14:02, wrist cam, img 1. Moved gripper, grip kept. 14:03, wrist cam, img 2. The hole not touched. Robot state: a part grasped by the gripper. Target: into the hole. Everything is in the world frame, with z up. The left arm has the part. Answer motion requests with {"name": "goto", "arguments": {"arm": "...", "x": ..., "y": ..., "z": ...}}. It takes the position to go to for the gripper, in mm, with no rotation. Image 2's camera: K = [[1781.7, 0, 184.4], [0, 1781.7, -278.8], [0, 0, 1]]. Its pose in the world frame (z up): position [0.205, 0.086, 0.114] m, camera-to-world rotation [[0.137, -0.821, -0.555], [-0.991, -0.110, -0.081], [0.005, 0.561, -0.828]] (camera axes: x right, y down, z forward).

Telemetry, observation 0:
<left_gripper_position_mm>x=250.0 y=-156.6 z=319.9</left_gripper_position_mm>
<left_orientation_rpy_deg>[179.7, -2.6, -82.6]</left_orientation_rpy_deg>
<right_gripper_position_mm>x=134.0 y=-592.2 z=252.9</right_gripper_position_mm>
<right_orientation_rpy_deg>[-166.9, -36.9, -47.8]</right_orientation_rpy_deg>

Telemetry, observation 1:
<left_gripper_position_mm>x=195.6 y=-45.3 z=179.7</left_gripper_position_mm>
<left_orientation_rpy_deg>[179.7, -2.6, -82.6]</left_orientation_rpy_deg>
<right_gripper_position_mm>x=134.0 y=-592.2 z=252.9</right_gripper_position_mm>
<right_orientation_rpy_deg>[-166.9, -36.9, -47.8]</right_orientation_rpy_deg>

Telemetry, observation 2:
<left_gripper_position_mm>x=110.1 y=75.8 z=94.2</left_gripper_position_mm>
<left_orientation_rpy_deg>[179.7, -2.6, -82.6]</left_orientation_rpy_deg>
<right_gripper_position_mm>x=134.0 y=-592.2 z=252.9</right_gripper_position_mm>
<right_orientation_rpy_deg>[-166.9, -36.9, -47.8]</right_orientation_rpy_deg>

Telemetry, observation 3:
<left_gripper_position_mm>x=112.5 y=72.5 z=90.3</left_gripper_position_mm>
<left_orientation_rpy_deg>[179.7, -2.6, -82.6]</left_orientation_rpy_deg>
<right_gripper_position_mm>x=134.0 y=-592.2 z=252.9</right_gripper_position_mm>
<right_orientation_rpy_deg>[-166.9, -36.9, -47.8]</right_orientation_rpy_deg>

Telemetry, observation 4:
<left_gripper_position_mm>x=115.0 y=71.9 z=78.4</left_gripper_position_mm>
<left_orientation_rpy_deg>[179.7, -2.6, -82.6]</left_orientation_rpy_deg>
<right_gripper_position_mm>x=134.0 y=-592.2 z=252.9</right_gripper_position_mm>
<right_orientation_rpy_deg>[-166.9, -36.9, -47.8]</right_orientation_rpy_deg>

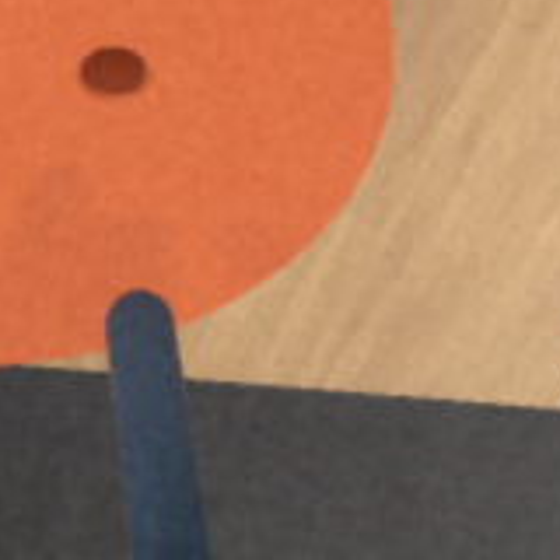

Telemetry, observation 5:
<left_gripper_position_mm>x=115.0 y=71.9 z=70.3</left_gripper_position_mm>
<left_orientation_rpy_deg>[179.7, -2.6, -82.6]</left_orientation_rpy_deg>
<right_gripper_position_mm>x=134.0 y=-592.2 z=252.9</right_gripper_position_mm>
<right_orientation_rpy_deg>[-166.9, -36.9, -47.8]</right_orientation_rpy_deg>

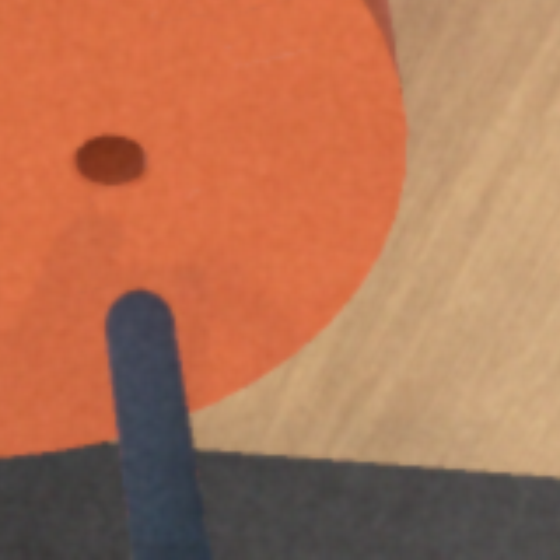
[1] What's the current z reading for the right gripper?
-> 252.9 mm

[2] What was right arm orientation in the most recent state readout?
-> [-166.9, -36.9, -47.8]
